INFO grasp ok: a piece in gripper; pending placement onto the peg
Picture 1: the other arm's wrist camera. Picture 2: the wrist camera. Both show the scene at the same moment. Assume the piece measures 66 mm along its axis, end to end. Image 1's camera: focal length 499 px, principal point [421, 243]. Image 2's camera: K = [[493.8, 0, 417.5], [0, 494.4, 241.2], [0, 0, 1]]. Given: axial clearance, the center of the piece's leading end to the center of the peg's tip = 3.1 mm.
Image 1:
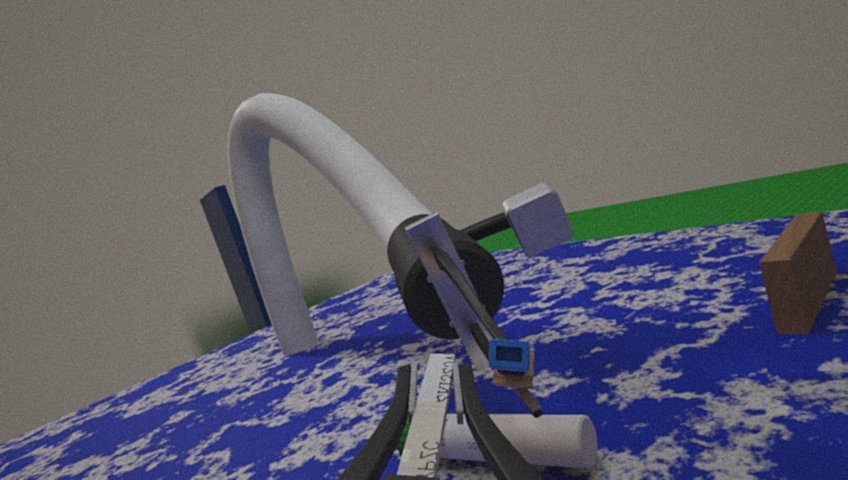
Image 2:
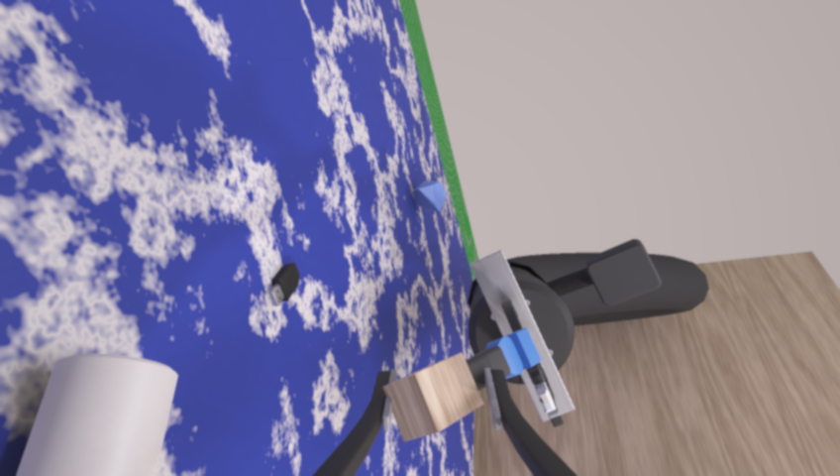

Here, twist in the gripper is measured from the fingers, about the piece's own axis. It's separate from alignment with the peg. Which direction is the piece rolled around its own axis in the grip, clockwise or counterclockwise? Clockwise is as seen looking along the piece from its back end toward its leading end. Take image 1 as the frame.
counterclockwise
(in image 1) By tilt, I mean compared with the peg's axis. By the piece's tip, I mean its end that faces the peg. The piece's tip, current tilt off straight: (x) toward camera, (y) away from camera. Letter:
x
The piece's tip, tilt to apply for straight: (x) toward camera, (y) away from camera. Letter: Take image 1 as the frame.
y
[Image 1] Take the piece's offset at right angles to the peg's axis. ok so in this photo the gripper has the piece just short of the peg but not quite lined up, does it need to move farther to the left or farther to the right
farther to the left
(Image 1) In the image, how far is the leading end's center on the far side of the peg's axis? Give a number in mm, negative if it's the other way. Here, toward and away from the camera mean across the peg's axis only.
-3.0
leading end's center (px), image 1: [508, 353]
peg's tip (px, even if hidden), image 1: [443, 358]
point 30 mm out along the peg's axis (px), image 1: [450, 324]
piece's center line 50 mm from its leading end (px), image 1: [513, 367]
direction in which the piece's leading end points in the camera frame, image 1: [-0.20, -0.32, -0.92]
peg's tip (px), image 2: [546, 401]
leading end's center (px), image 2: [524, 347]
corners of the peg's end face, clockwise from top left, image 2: [540, 395], [545, 393], [552, 408], [547, 410]
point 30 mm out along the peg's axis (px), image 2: [554, 424]
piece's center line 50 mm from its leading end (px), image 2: [444, 389]
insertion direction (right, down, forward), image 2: [0.17, 0.07, 0.98]
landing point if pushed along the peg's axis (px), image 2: [524, 346]
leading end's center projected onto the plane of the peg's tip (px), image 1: [509, 358]
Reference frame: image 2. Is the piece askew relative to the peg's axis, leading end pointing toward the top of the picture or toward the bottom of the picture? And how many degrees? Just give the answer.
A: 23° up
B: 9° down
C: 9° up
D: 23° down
C
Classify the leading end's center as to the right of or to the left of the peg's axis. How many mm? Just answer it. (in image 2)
left, 8.0 mm
